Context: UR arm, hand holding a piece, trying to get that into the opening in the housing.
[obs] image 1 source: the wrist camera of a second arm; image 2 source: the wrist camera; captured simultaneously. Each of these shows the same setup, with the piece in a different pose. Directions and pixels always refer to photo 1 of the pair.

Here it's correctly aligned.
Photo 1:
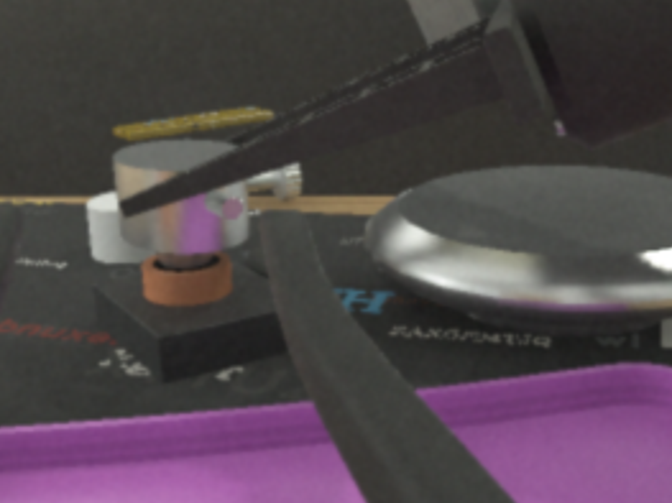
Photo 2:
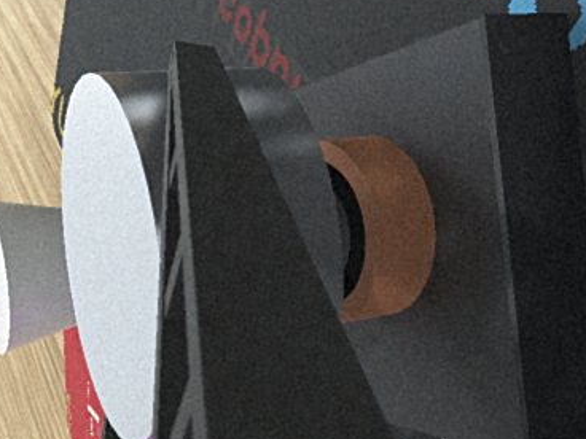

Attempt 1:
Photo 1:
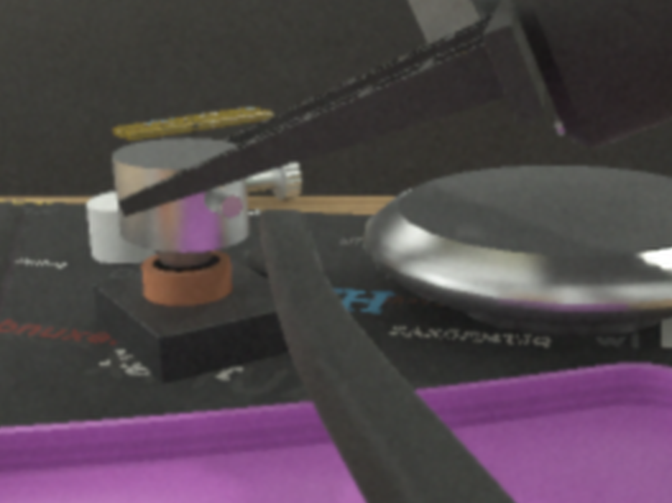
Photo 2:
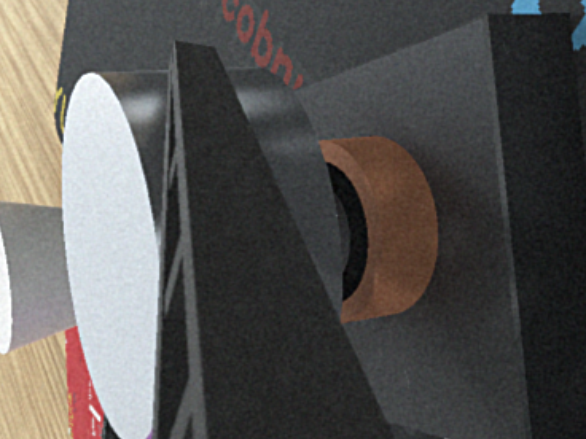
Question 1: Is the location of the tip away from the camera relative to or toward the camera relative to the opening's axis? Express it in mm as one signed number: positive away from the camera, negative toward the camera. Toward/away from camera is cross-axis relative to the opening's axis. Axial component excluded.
0.0
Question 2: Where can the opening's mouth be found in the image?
(186, 261)

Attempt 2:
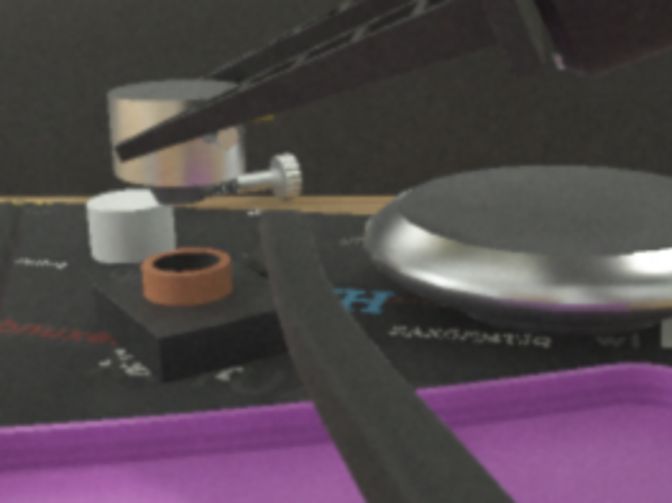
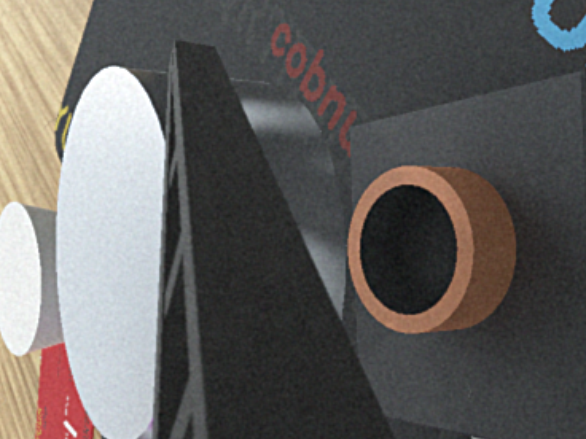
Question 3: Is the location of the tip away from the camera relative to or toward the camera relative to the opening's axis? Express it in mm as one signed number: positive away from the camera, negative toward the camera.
0.1
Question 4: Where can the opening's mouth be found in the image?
(186, 261)

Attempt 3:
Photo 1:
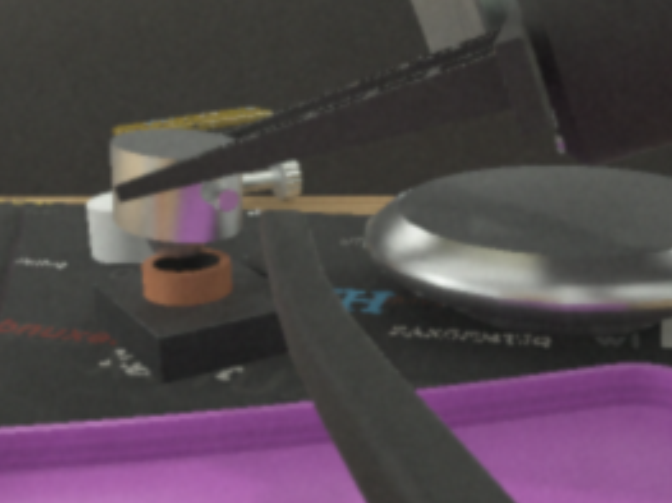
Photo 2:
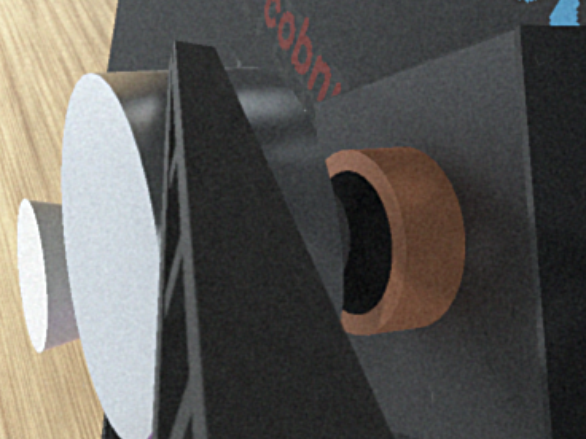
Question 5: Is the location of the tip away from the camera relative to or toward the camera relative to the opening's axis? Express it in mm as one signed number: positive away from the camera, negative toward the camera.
0.8
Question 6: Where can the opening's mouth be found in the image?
(186, 261)
